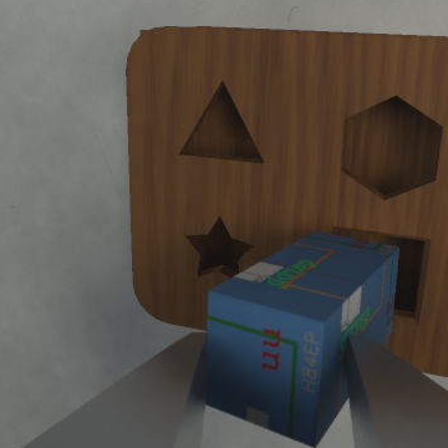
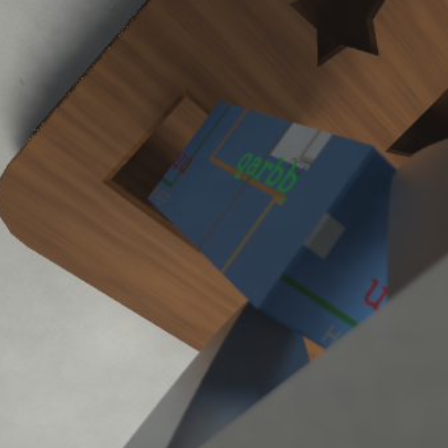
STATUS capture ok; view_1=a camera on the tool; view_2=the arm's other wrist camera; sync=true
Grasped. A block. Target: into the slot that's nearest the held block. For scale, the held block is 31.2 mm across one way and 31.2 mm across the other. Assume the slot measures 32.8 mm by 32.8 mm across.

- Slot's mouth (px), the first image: (375, 275)
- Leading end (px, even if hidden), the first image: (352, 280)
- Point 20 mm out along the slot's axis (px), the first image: (373, 301)
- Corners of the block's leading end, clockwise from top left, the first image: (316, 232), (398, 247), (390, 330), (311, 309)
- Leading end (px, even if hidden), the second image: (227, 182)
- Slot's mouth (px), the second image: (193, 176)
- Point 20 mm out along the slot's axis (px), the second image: (197, 200)
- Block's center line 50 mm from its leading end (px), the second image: (316, 237)
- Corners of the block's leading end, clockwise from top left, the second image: (218, 104), (295, 169), (235, 253), (150, 197)
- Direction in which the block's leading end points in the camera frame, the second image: [-0.50, -0.30, 0.81]
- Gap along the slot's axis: 14.8 mm
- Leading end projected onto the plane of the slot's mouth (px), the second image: (222, 166)
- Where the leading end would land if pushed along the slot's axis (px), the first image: (355, 262)
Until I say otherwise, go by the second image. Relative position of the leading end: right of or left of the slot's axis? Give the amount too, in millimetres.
Right, 9.0 mm
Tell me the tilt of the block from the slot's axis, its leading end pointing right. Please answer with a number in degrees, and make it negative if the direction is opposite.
-16
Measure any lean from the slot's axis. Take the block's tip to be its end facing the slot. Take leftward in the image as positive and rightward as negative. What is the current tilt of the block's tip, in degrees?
16°
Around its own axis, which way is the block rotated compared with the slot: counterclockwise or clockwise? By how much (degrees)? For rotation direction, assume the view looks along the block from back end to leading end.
Counterclockwise, 2 degrees
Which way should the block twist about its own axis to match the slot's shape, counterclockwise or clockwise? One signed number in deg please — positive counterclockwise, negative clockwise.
-2
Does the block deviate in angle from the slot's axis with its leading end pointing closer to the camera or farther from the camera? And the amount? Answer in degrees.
Farther, 3 degrees
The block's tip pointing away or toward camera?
away
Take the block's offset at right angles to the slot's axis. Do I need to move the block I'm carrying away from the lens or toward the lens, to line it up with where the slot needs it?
I need to move it away from the lens.
